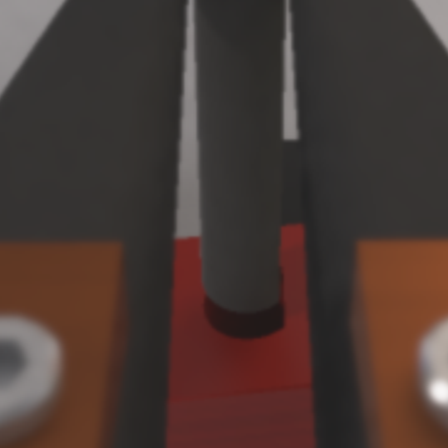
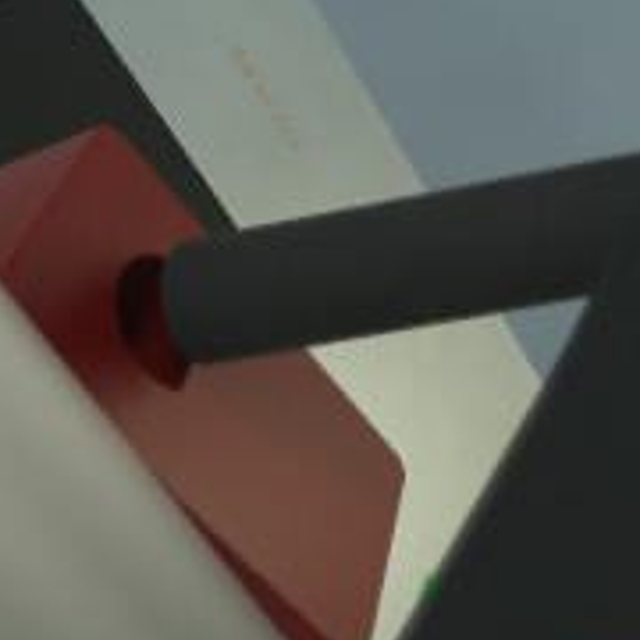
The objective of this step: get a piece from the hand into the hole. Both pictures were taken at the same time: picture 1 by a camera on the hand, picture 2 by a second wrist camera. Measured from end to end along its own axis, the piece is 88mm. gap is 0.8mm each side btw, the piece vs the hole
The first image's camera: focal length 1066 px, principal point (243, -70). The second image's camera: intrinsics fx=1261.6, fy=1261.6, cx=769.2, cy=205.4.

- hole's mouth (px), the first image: (253, 299)
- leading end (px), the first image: (246, 275)
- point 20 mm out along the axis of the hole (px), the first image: (230, 183)
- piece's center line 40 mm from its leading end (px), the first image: (246, 34)
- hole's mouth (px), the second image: (169, 322)
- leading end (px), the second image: (202, 302)
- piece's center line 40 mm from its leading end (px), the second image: (617, 224)
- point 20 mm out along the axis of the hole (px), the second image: (358, 250)
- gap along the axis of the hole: 4 mm
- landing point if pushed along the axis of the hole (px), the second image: (168, 315)
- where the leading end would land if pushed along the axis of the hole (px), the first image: (250, 295)

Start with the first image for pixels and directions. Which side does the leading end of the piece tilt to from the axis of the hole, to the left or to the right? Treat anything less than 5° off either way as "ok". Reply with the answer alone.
left

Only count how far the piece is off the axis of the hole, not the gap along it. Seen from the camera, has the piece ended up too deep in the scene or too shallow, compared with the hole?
Too deep

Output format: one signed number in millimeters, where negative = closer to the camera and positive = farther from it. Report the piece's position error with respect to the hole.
1

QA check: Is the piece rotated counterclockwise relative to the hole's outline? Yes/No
Yes

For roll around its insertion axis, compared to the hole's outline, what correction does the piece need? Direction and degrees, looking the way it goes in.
Clockwise 11°

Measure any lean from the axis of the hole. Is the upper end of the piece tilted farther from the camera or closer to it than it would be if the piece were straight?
closer

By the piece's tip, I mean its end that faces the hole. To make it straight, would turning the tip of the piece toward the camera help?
Yes
